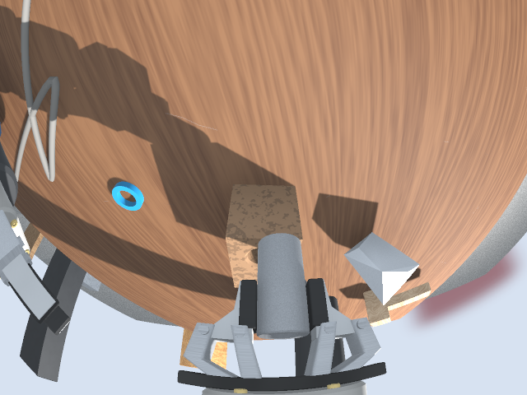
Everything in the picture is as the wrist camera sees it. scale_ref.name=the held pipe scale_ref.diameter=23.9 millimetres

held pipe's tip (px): [279, 245]
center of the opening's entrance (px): [266, 258]
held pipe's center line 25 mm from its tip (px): [281, 287]
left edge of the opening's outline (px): [247, 258]
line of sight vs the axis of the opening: 61 degrees
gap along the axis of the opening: 2.1 mm
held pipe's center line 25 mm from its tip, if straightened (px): [281, 287]
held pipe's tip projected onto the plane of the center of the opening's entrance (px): [279, 242]
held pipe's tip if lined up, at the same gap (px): [266, 261]
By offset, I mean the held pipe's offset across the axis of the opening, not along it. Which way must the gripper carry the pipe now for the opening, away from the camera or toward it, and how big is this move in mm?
Away from the camera, 18.4 mm.
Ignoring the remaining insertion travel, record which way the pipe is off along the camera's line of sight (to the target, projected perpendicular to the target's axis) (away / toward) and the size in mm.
Toward, 18.4 mm
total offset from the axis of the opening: 20.0 mm
